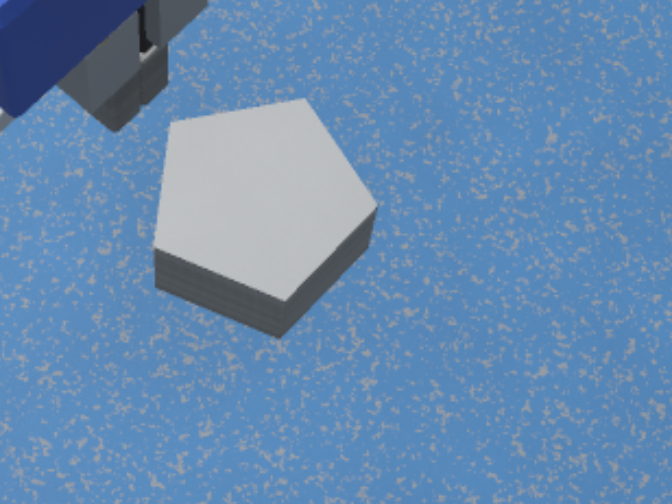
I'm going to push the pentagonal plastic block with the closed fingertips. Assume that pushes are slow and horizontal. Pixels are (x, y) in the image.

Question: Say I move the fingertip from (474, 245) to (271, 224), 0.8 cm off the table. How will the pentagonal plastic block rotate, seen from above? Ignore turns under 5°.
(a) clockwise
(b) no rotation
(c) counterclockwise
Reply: b

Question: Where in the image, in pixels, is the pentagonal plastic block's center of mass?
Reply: (256, 215)

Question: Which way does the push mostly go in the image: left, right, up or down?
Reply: left
